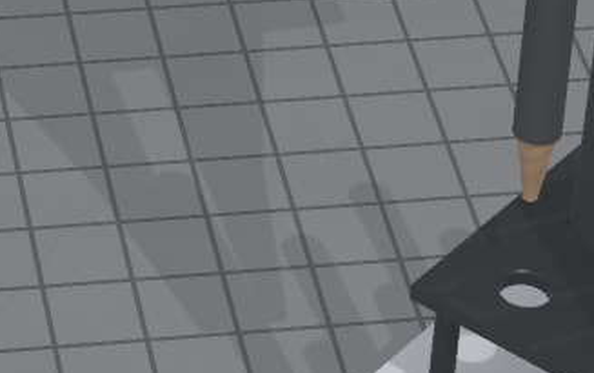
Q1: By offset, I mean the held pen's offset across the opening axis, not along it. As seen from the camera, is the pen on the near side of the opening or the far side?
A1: far

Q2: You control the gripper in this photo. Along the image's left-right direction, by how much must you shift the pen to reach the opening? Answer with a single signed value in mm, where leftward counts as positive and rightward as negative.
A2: -1.3 mm

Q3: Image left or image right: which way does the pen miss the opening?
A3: Image left

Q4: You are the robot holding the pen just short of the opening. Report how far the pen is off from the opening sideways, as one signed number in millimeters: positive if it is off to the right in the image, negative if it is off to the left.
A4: -1.3 mm
